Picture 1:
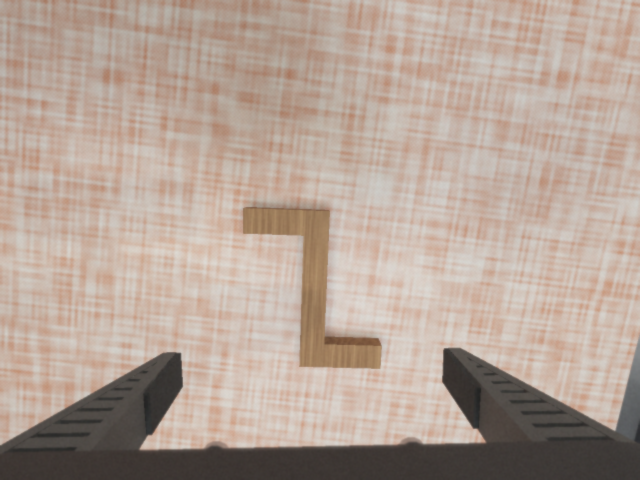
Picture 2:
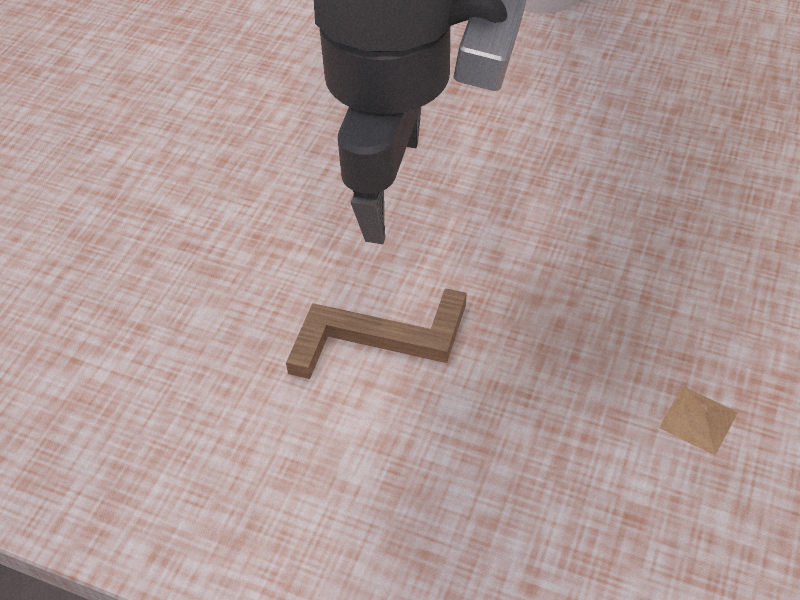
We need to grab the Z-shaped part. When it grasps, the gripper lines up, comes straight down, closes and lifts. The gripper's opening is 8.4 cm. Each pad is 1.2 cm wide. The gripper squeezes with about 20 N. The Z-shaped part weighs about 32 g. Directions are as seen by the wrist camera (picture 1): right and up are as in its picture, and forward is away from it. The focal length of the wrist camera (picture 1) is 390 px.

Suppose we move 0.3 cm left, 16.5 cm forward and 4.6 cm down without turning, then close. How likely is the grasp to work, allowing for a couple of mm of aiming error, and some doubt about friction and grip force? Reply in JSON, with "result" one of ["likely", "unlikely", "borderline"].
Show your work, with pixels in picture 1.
Open fingertips: (256, 356) and (368, 355)
Their height above the table: 0.8 cm
Way in: a finger hits the Z-shaped part at (371, 351).
Answer: {"result": "unlikely"}
